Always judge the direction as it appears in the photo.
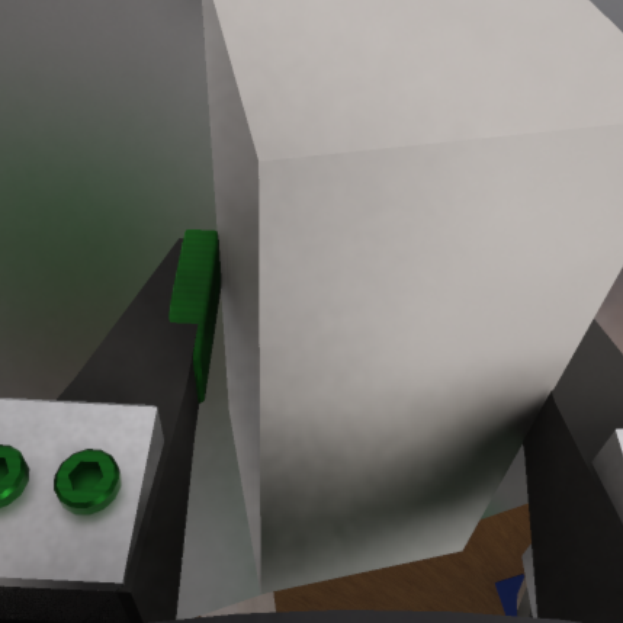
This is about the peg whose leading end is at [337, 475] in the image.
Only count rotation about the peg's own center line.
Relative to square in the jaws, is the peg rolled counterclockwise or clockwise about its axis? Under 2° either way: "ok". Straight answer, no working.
Counterclockwise
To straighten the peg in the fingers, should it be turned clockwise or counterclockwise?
Clockwise
